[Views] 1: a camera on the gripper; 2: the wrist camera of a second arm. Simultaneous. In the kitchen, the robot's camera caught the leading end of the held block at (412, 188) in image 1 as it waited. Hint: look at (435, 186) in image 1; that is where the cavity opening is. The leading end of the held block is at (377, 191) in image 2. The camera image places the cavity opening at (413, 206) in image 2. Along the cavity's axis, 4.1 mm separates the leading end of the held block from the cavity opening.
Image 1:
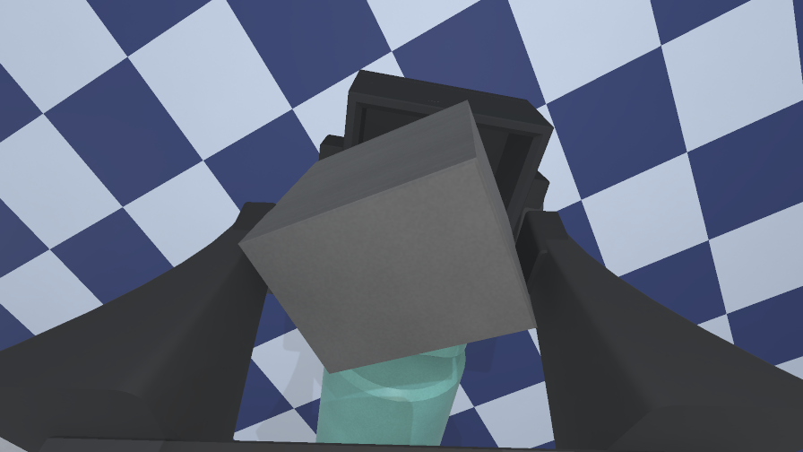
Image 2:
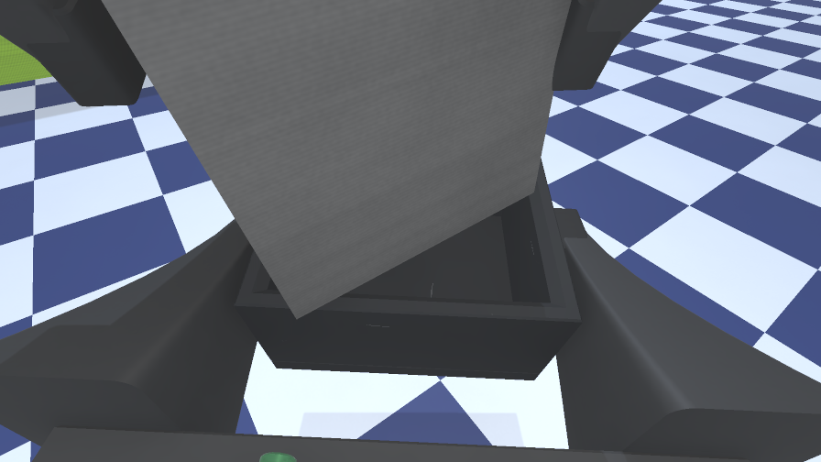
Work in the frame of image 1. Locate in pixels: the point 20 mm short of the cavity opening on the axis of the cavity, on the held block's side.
(439, 217)
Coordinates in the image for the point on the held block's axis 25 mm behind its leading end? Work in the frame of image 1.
(404, 224)
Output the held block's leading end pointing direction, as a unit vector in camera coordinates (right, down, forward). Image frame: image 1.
[0.12, -0.47, 0.87]
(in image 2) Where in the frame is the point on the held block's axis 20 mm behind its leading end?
(361, 111)
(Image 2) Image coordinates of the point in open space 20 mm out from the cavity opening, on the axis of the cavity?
(416, 135)
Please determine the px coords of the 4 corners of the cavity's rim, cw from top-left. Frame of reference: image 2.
(310, 138), (522, 148), (554, 298), (264, 284)
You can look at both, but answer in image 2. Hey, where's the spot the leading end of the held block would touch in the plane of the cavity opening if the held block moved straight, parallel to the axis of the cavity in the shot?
(378, 204)
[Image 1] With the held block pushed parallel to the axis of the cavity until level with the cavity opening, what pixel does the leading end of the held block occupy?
(412, 183)
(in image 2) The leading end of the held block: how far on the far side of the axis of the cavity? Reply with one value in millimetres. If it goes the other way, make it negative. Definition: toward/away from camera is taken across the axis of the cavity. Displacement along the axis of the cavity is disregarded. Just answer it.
0.5
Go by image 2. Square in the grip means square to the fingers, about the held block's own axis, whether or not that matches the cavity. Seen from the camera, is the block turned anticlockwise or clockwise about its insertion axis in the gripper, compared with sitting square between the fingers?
Anticlockwise
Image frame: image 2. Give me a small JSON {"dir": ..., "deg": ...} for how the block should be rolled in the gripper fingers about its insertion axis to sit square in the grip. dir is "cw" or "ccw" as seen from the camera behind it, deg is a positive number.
{"dir": "cw", "deg": 25}
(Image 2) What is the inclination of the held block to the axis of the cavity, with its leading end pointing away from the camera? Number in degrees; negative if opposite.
-3
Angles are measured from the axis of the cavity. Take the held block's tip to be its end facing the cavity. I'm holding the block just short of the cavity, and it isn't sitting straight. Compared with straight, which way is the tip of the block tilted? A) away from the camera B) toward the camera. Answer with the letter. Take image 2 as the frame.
B
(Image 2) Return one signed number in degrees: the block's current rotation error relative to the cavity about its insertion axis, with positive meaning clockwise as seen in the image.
-33
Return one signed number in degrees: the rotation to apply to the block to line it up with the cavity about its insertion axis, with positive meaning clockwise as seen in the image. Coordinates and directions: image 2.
33
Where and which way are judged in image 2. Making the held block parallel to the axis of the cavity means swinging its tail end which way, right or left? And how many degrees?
7 degrees right
